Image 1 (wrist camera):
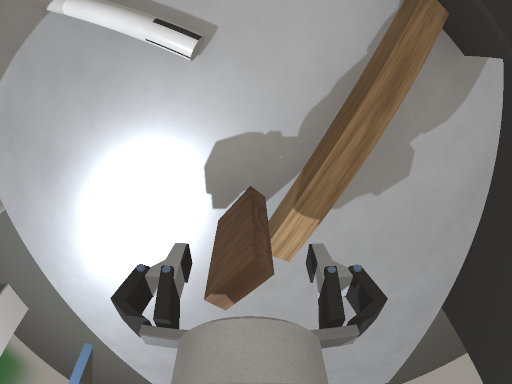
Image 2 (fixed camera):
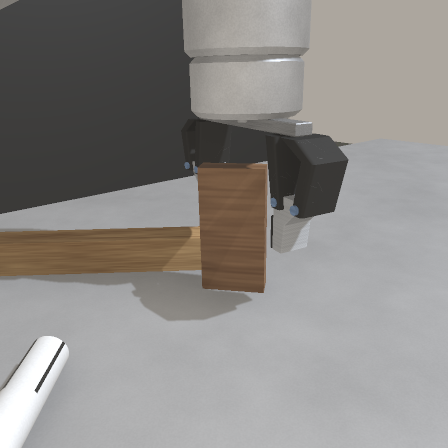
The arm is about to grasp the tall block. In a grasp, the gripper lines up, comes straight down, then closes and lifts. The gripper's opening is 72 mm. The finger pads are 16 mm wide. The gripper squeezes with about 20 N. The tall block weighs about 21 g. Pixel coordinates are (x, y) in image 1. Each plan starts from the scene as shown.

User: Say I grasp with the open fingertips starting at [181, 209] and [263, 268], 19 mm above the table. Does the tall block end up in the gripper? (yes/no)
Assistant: yes

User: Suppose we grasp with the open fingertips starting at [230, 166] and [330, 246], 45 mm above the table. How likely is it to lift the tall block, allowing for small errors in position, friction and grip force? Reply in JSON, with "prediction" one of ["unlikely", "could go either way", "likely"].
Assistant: {"prediction": "unlikely"}

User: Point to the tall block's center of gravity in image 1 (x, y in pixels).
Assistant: [239, 240]

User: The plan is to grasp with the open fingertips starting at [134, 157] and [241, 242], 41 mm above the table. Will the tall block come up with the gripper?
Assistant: No

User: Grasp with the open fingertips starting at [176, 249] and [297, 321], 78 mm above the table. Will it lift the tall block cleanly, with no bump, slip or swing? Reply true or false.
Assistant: false

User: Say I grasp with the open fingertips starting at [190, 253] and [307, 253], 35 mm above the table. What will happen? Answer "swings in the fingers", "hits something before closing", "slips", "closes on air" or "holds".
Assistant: holds

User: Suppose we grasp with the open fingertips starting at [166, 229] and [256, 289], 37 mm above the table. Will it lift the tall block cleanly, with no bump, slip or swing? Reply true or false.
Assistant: true
